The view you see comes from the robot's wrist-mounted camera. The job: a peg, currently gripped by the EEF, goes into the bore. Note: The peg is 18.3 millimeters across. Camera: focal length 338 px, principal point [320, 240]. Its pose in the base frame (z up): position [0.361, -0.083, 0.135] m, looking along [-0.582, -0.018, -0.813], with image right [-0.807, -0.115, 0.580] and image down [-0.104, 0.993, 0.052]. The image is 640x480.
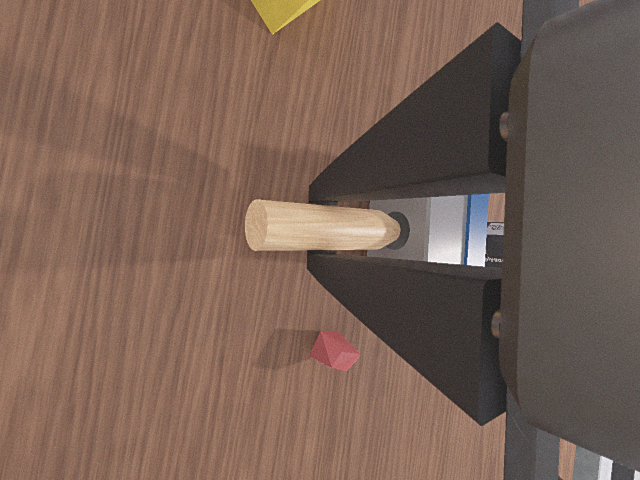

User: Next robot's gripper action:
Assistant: It's lined up and straight, so push it straight in.

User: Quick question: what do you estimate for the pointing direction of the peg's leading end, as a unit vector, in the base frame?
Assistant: [-1.00, -0.09, -0.02]

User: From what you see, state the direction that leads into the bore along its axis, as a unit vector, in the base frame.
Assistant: [-1.00, -0.08, 0.00]

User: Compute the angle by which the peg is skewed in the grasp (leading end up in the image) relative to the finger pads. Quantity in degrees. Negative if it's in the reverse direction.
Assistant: 0

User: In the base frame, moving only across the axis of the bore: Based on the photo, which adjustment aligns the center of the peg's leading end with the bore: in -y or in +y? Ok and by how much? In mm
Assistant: 0.0 mm

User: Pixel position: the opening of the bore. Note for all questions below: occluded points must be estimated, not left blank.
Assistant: [394, 230]

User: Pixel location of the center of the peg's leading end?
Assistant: [391, 230]

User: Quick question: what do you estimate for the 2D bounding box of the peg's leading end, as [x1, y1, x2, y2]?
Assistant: [383, 219, 400, 241]

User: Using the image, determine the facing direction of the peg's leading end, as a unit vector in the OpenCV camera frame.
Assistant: [0.80, 0.01, 0.60]

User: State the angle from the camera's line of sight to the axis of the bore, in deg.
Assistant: 42

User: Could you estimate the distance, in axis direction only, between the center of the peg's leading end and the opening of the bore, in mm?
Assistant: 2.1

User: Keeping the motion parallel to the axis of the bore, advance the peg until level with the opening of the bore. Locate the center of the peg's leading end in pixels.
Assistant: [394, 230]
